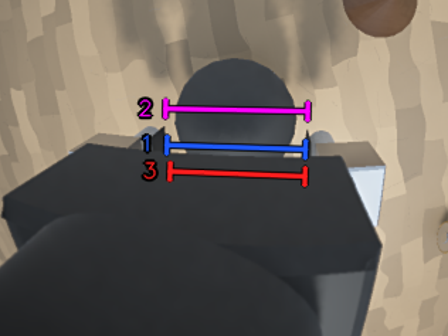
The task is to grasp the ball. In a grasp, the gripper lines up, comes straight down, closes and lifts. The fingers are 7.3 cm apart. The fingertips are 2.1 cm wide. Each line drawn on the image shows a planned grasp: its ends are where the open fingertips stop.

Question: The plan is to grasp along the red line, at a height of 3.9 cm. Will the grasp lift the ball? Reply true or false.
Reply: false
